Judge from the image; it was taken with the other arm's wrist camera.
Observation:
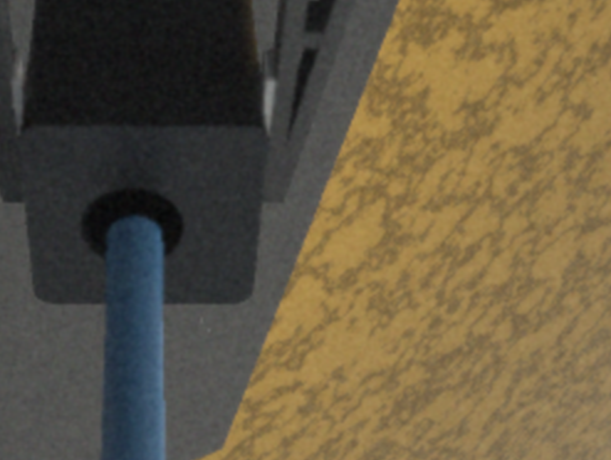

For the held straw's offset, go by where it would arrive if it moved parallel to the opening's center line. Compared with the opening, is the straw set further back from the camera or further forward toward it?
Further forward

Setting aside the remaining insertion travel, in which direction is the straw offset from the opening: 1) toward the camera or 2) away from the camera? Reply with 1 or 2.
1
